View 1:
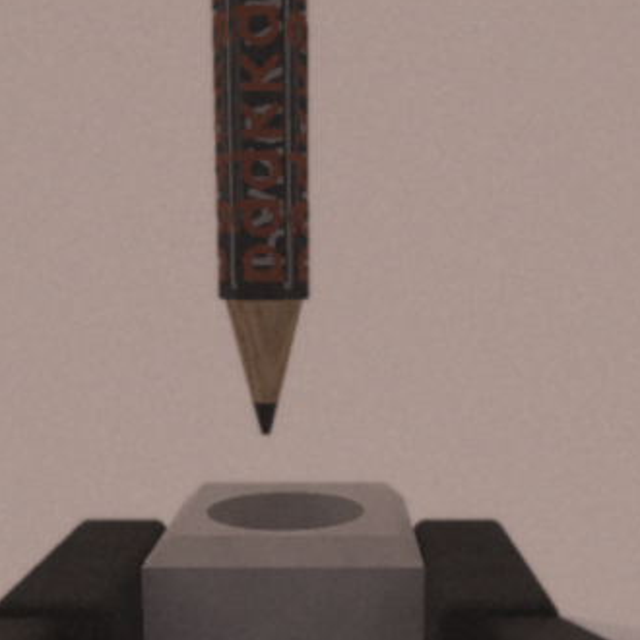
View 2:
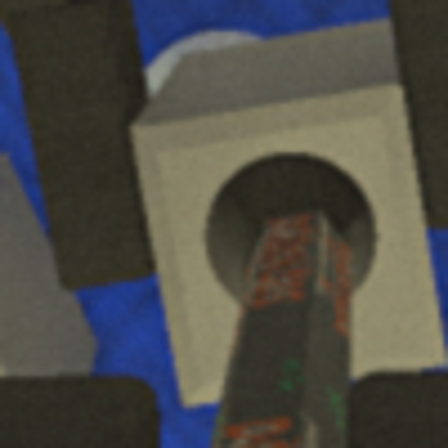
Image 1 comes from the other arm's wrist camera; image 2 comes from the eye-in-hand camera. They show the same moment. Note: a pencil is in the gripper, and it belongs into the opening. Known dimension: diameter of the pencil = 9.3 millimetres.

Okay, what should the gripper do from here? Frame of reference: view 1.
It's lined up and straight, so slide it straight in.
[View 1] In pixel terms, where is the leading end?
[265, 434]
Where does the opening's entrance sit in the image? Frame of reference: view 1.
[285, 509]
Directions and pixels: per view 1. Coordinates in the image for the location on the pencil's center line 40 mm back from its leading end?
[260, 31]
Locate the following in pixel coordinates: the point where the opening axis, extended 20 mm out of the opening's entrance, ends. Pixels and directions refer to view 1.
[283, 326]
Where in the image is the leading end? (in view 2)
[303, 228]
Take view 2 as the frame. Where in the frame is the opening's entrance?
[291, 237]
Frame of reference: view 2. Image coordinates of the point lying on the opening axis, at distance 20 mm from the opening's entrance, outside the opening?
[285, 278]
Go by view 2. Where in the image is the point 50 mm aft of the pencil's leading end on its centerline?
[289, 356]
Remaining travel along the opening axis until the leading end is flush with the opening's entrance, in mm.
8.8 mm
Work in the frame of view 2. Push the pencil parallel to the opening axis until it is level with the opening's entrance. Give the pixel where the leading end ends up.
[305, 211]
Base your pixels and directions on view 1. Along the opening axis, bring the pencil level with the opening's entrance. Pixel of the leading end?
[267, 514]
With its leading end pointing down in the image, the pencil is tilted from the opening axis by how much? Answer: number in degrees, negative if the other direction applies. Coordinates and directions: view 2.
0
